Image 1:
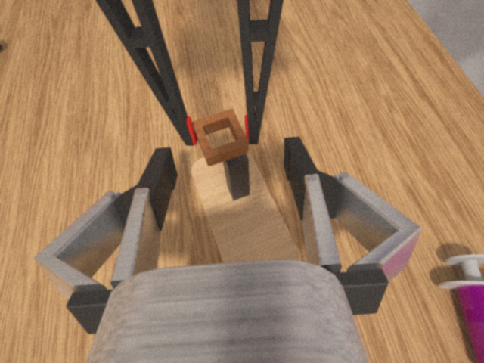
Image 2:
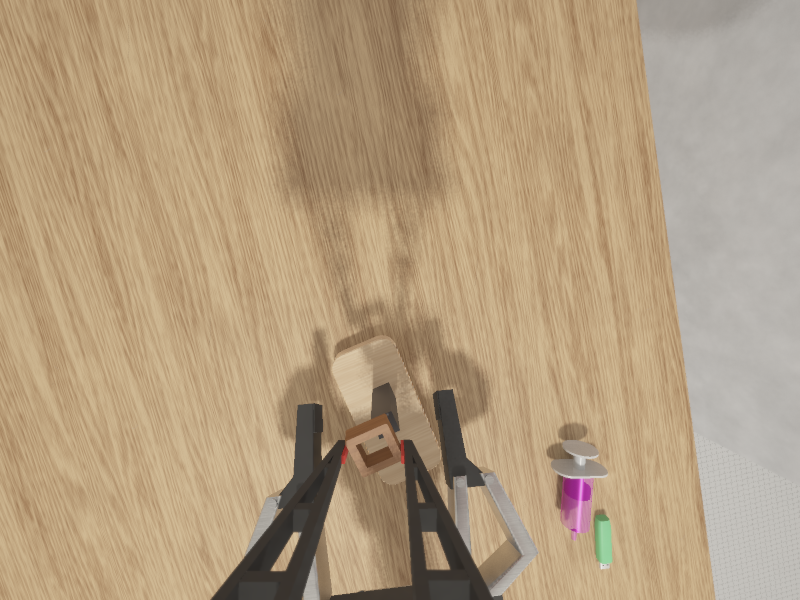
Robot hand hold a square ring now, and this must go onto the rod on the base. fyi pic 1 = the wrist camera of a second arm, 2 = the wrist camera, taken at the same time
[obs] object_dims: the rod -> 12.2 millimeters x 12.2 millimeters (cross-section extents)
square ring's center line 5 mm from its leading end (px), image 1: (220, 137)
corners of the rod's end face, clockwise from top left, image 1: (220, 149), (240, 142), (248, 159), (228, 166)
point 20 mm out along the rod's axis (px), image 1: (232, 132)
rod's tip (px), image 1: (234, 154)
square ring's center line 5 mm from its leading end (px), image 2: (374, 445)
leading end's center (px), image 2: (373, 439)
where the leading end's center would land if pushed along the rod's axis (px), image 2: (374, 427)
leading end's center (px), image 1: (221, 142)
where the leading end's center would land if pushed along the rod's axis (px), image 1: (223, 155)
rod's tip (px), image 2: (385, 425)
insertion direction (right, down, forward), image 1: [0.04, 0.46, 0.89]
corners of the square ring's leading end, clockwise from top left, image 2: (344, 430), (385, 412), (401, 447), (362, 464)
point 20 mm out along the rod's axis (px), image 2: (386, 444)

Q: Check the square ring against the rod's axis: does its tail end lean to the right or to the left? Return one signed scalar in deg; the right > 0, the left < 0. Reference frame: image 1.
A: 2

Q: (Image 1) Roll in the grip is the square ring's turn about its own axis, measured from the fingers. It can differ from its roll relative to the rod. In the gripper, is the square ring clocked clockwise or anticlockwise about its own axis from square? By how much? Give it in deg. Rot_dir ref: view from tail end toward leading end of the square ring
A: 23° anticlockwise
